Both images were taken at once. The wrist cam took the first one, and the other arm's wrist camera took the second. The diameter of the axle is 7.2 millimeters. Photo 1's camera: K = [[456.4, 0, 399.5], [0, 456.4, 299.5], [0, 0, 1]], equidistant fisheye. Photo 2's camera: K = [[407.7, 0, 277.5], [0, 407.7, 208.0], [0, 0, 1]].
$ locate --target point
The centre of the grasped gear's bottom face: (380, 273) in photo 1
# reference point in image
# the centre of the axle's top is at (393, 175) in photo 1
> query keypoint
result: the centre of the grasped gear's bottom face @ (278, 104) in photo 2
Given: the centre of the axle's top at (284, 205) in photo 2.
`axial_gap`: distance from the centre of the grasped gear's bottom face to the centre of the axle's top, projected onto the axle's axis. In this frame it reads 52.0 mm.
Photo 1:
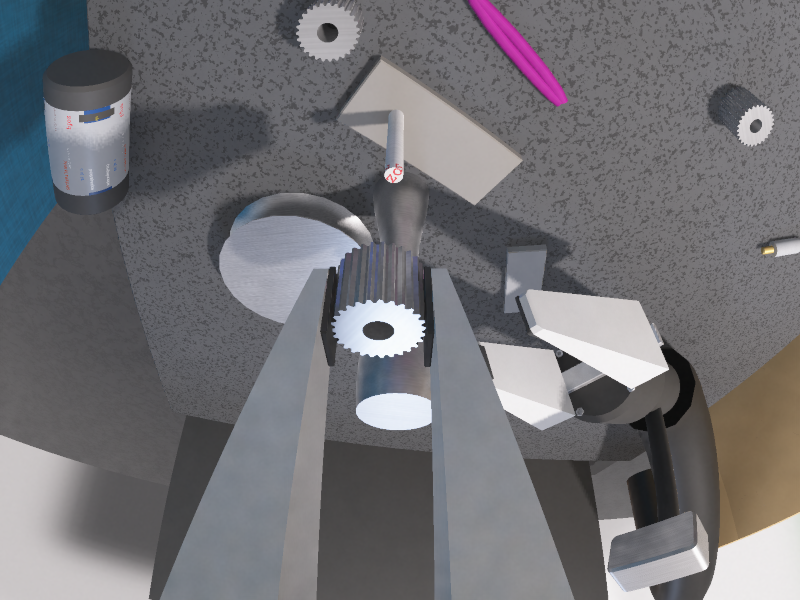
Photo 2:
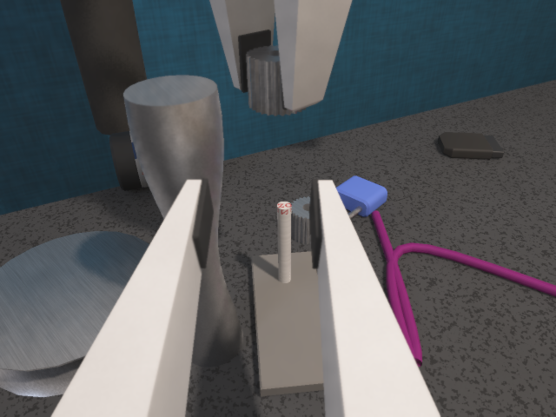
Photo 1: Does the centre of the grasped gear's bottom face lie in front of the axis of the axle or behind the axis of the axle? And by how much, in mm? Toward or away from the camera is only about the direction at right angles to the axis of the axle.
behind, 0.4 mm
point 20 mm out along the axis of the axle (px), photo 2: (283, 170)

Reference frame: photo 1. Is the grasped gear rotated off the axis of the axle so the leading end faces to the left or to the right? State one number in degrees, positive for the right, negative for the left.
-0.5

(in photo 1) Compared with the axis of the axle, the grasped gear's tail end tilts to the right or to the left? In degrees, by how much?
right, 0.5°
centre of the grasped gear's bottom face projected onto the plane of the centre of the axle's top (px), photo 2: (280, 203)
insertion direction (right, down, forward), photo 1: [0.01, -0.76, 0.65]
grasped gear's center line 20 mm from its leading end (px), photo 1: (378, 326)
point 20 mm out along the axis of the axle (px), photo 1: (392, 207)
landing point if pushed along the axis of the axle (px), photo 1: (386, 176)
